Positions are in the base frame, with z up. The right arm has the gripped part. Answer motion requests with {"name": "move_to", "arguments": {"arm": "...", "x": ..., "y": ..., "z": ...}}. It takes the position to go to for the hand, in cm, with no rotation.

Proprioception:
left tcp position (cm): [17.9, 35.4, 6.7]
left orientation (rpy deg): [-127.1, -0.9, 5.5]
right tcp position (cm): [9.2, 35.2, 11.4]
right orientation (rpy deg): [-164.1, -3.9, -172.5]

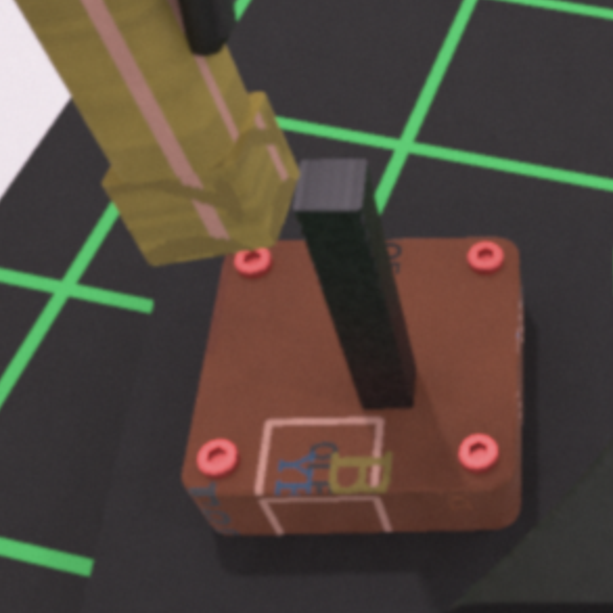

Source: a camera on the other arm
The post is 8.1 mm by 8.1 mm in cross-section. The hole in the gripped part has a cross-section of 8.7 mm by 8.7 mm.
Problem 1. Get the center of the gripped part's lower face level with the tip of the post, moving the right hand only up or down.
{"name": "move_to", "arguments": {"arm": "right", "x": 9.2, "y": 35.2, "z": 10.6}}

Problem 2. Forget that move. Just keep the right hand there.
{"name": "move_to", "arguments": {"arm": "right", "x": 9.2, "y": 35.2, "z": 11.4}}
